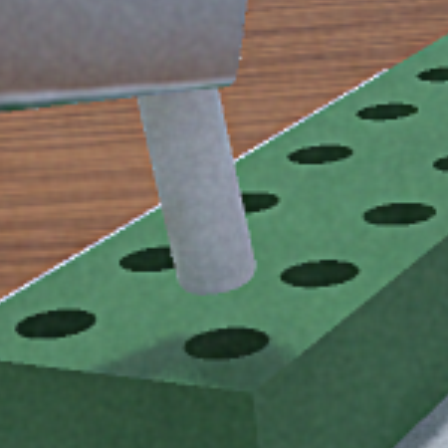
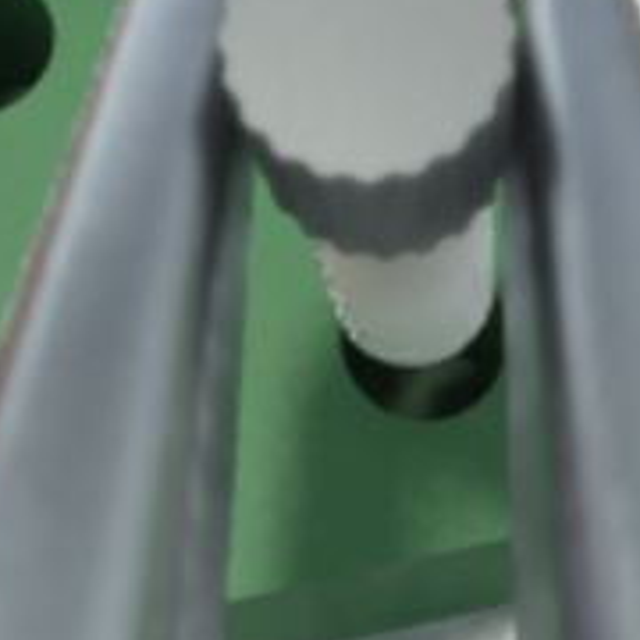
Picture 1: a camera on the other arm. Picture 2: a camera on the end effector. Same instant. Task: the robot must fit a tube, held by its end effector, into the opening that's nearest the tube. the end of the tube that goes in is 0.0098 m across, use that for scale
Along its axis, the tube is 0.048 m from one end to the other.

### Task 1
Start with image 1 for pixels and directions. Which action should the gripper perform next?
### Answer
Swing the tube's upper end 6° right and 2° away from the camera, pivoting on its leading end. Move the tube 1 mm towards the camera. Then slide it straight in.
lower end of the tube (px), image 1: [218, 280]
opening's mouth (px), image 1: [226, 343]
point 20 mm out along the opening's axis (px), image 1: [209, 189]
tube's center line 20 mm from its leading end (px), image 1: [185, 128]
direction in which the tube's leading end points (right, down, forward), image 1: [0.21, 0.94, 0.27]
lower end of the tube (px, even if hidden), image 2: [412, 284]
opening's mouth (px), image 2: [423, 333]
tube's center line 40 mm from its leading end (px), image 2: [377, 89]
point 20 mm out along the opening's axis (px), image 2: [428, 228]
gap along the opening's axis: 8 mm
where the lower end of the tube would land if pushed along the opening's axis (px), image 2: [411, 323]
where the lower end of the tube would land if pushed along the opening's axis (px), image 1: [225, 340]
